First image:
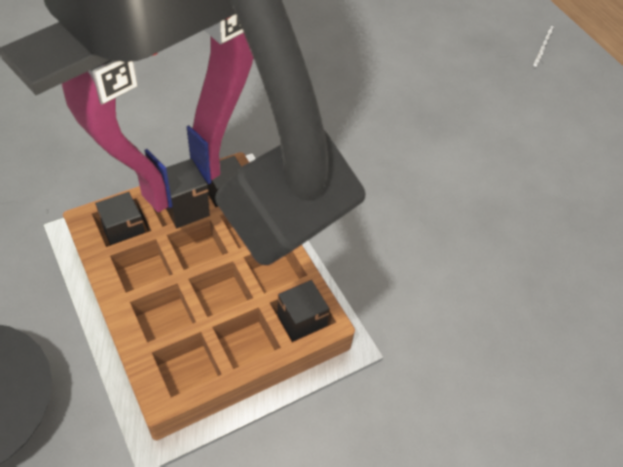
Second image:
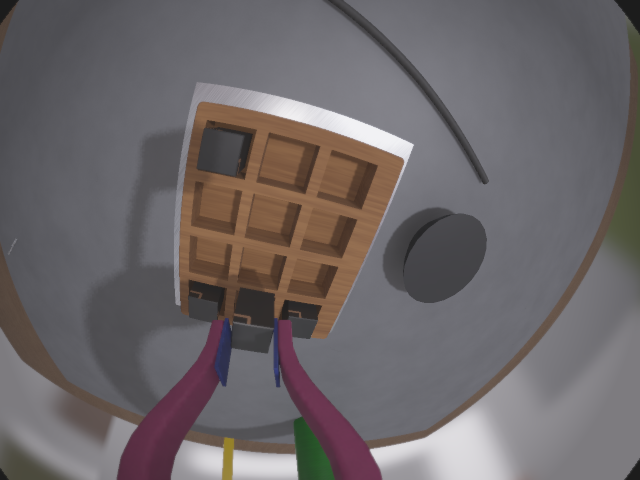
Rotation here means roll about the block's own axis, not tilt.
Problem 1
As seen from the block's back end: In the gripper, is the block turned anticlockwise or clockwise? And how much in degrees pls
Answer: 13.6° clockwise
